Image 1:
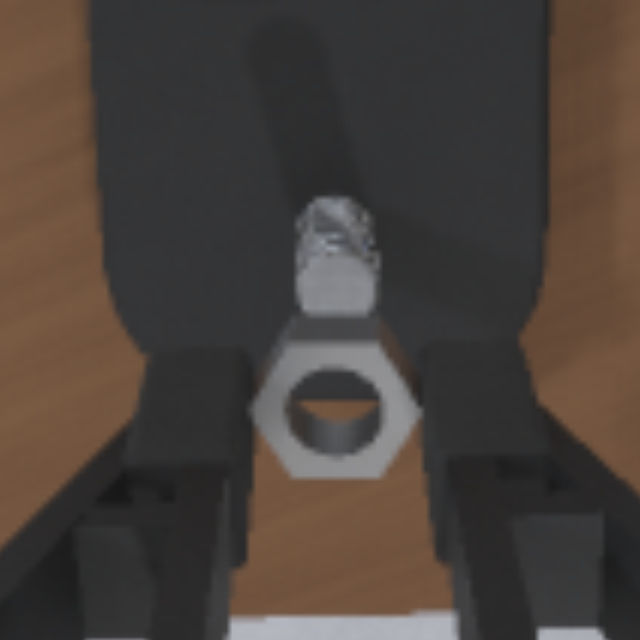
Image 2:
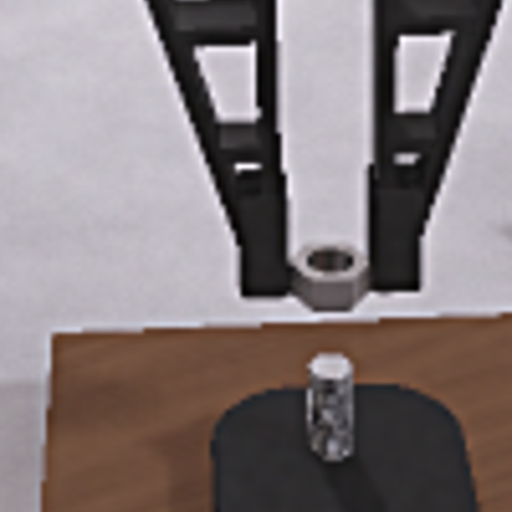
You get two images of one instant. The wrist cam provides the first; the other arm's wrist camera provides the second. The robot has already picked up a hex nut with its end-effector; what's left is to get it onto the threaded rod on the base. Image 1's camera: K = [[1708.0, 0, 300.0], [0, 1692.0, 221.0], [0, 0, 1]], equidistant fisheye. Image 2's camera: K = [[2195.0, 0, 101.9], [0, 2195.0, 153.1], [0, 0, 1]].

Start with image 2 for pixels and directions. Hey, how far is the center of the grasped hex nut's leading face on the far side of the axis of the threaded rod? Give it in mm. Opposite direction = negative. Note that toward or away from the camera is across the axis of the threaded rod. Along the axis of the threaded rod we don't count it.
2.3
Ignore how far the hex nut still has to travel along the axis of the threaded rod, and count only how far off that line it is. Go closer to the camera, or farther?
Closer.
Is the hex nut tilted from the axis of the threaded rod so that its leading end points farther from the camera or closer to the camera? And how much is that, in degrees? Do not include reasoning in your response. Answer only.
Closer, 1.6°
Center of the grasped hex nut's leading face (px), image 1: (338, 378)
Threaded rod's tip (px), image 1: (337, 290)
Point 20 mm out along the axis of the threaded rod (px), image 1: (340, 407)
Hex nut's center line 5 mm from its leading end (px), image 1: (334, 412)
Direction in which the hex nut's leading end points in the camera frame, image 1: [0.06, -0.34, 0.94]
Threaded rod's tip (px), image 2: (330, 366)
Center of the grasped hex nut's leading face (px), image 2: (328, 293)
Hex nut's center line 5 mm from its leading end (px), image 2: (330, 261)
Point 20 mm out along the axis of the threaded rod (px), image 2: (328, 243)
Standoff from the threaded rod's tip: 10.5 mm
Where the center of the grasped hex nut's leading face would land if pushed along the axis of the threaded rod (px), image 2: (330, 356)
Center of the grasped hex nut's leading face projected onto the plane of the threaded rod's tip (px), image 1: (336, 320)
